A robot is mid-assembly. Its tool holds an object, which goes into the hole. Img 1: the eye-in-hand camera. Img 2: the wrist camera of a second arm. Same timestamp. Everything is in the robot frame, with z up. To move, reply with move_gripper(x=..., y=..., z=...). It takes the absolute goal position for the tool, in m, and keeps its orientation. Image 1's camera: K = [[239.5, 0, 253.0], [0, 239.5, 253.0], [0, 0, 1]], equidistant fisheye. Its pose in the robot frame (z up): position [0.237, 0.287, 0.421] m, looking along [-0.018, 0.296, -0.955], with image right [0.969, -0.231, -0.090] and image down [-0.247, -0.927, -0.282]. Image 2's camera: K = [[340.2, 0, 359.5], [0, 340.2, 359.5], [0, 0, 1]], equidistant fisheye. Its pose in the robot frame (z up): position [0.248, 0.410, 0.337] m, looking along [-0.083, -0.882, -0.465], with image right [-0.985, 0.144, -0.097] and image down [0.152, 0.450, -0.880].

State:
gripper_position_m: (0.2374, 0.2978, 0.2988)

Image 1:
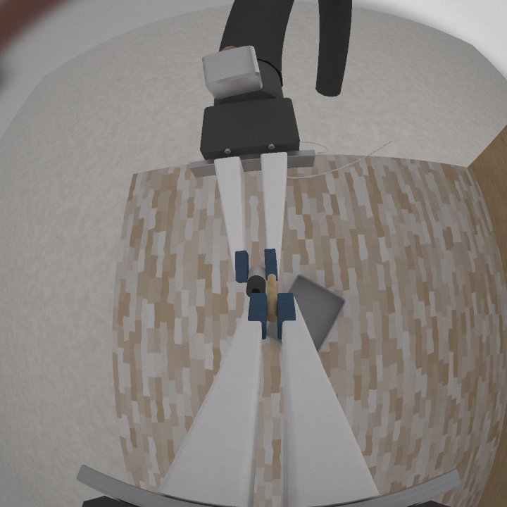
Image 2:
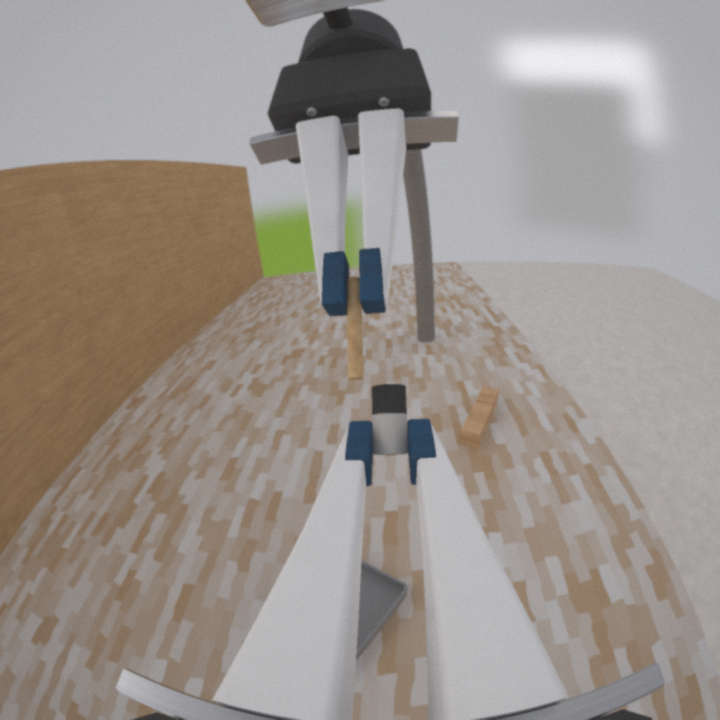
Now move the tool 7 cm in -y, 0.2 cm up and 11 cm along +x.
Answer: move_gripper(x=0.3474, y=0.2278, z=0.3008)
